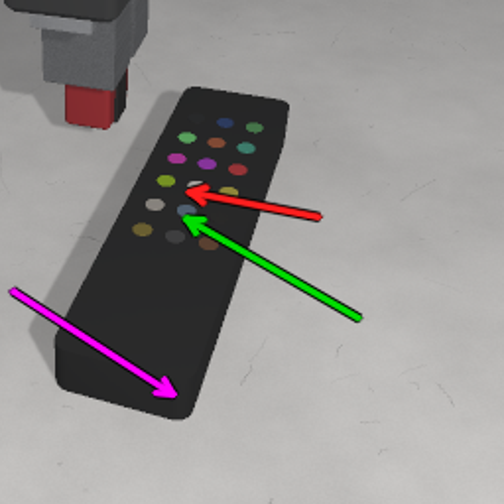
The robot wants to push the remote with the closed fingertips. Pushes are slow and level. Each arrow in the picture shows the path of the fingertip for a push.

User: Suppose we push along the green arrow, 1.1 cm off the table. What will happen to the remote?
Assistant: It slides along with almost no turn.
